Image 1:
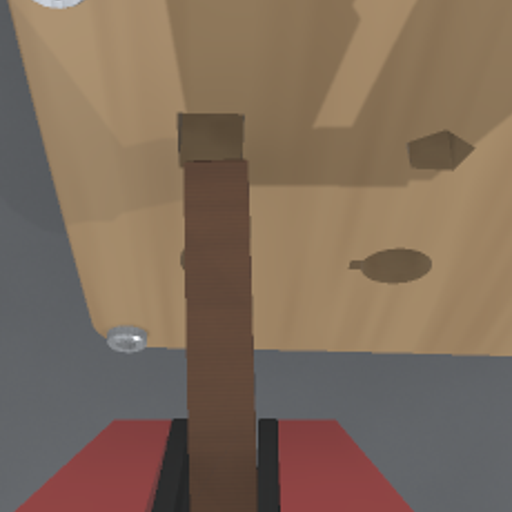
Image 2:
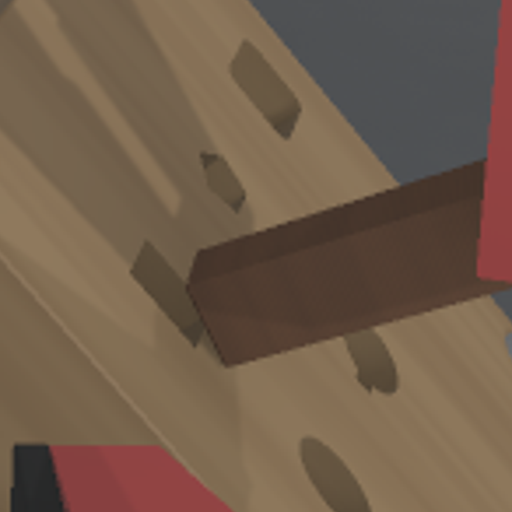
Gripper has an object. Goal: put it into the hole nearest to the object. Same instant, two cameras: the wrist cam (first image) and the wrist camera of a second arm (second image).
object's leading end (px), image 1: [217, 173]
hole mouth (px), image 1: [210, 142]
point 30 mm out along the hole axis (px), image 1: [202, 390]
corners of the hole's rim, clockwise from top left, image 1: [176, 112], [244, 114], [241, 169], [179, 168]
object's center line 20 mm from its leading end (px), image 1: [221, 344]
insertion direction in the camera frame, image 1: [0.00, -0.94, 0.35]
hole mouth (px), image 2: [170, 293]
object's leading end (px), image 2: [209, 310]
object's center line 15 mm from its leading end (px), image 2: [351, 267]
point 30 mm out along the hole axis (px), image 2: [420, 135]
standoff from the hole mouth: 2 mm
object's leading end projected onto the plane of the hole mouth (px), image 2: [197, 317]
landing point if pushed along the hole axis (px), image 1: [218, 163]
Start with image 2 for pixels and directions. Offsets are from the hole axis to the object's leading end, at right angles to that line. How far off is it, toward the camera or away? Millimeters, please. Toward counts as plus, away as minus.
-2 mm
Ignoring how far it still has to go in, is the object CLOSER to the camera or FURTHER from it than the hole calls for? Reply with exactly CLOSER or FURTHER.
FURTHER
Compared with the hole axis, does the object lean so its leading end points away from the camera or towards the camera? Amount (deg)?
towards, 7°
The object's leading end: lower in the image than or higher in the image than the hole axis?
lower
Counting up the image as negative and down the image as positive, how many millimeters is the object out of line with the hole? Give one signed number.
+4 mm
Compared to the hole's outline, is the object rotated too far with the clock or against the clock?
against
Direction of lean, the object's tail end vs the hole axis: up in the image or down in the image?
down
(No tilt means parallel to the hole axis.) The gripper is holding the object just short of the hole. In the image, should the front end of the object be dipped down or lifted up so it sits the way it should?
down
